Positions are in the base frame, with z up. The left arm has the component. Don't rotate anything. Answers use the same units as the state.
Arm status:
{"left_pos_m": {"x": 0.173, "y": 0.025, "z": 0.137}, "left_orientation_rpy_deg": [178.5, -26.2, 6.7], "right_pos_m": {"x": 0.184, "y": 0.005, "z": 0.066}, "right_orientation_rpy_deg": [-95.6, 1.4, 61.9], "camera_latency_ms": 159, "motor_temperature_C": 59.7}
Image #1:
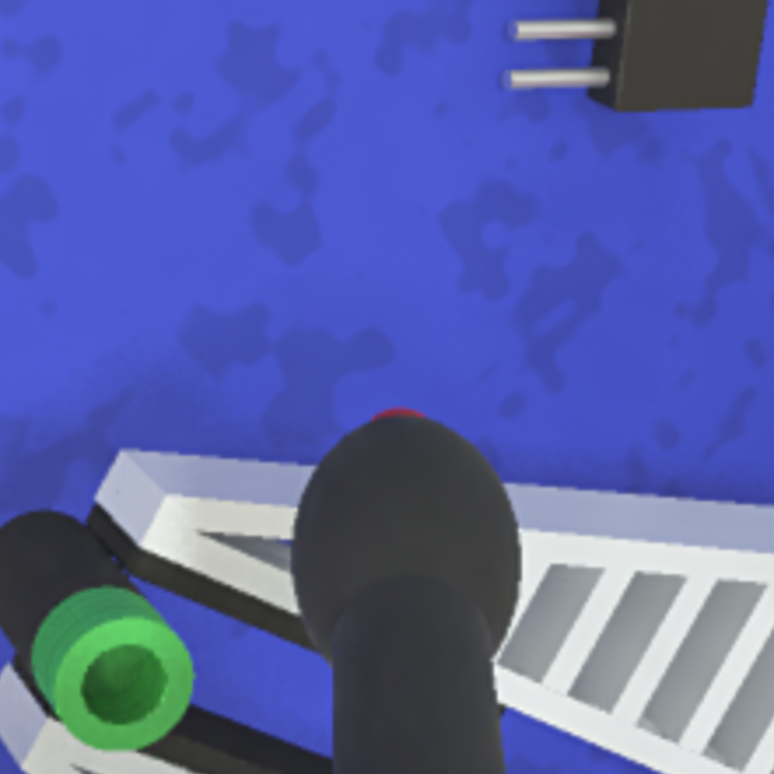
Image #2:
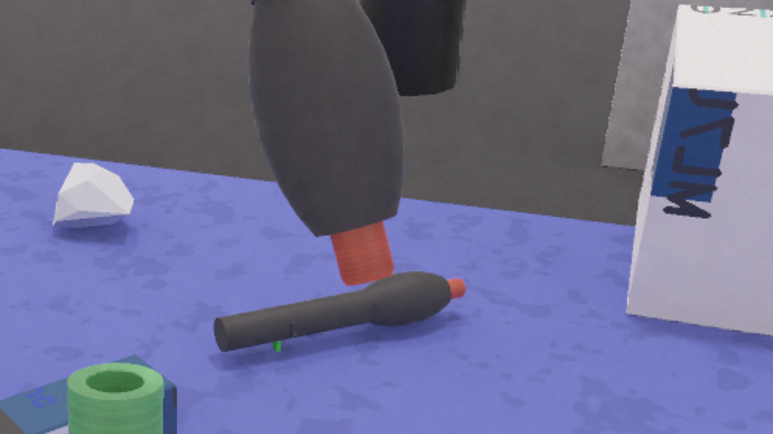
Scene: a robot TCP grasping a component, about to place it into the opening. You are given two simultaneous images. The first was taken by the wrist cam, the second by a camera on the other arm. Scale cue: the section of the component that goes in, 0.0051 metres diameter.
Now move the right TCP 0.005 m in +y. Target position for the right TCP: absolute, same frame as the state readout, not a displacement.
{"x": 0.184, "y": 0.010, "z": 0.066}
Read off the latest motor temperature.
59.7 C
